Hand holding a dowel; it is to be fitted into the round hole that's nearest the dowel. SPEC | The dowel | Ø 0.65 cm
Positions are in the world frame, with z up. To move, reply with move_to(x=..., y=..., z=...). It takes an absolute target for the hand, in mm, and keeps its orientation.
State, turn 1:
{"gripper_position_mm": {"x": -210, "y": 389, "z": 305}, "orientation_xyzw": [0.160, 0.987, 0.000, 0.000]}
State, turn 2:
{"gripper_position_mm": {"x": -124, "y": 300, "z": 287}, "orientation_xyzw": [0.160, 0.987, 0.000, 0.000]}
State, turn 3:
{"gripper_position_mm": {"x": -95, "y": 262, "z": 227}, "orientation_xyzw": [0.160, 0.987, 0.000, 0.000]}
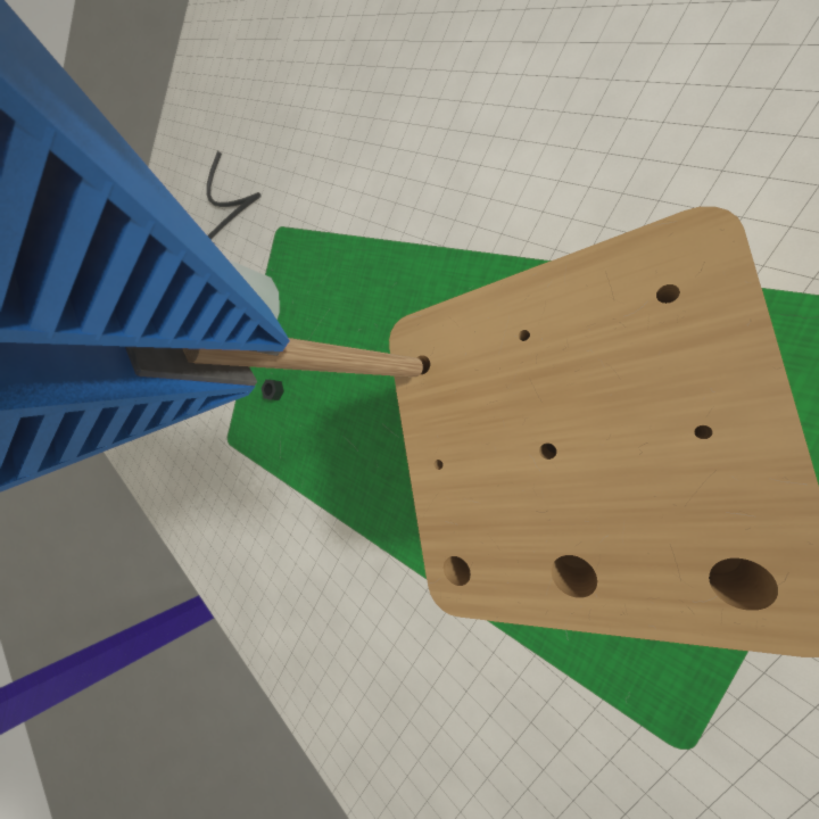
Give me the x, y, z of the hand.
{"x": -95, "y": 262, "z": 227}
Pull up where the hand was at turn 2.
{"x": -124, "y": 300, "z": 287}
